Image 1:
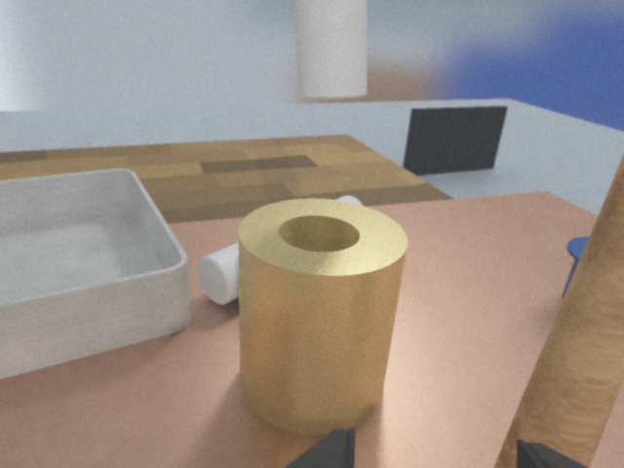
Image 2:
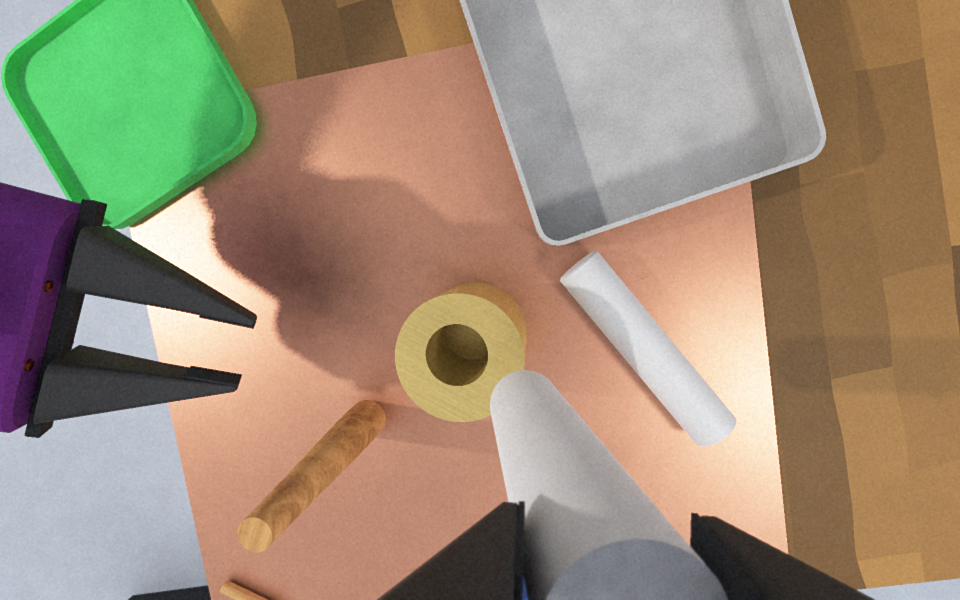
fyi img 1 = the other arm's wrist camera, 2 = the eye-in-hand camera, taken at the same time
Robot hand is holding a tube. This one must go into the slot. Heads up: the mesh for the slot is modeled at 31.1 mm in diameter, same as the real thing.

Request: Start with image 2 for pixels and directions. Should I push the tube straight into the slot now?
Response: Not yet. Swing the tube's tail end 8 degrees left and 4 degrees down in the image, pivoting on its tip. Shift the tube 3.40 cm left and 0.90 cm up in the image. Then guide it straight in.
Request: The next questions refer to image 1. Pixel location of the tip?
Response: (332, 97)
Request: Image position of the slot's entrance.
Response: (319, 232)
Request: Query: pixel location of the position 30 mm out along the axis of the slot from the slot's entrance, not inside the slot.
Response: (324, 156)
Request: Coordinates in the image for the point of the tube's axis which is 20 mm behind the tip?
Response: (331, 44)
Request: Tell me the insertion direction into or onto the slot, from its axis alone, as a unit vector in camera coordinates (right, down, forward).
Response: [-0.06, 0.89, 0.45]
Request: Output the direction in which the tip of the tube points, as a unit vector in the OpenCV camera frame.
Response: [0.03, 0.94, 0.33]
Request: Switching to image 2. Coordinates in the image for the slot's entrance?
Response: (456, 355)
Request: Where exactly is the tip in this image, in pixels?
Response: (524, 404)
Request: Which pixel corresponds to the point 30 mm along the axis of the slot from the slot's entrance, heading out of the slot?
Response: (445, 370)
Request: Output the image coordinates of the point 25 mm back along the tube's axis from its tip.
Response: (533, 422)
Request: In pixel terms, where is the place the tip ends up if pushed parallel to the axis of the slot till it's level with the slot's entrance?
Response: (526, 375)
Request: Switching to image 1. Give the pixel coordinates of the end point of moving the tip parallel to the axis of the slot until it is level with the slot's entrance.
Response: (324, 197)
